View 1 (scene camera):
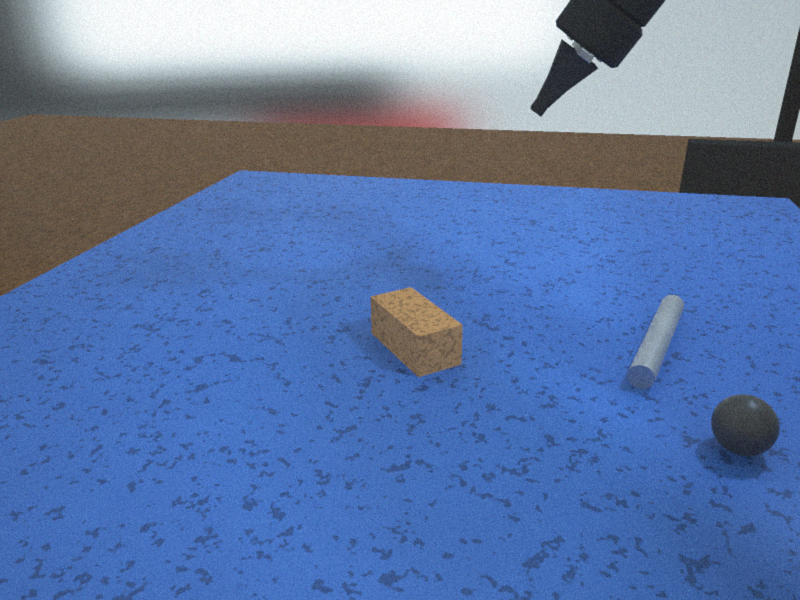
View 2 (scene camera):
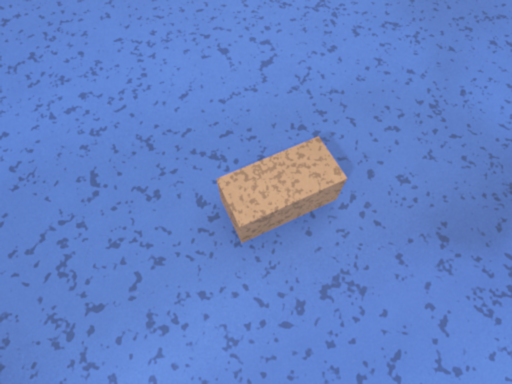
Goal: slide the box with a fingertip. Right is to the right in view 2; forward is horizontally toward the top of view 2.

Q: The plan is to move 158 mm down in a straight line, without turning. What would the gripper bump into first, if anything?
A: Nothing
